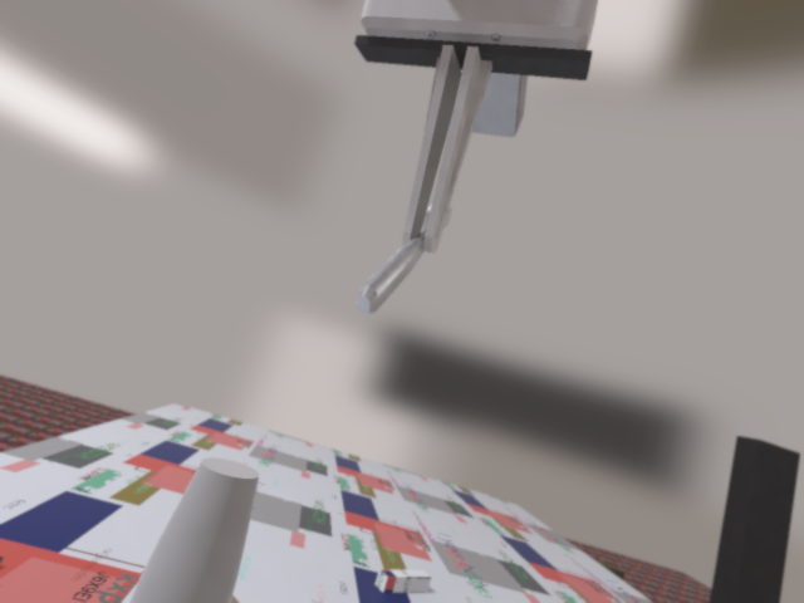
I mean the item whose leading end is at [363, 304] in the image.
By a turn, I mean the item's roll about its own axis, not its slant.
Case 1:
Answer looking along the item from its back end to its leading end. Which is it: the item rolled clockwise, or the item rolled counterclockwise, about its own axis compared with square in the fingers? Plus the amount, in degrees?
7.2 degrees counterclockwise
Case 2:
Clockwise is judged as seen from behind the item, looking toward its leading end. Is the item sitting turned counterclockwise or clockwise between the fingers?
counterclockwise
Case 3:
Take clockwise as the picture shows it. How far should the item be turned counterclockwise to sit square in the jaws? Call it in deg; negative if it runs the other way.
7.2
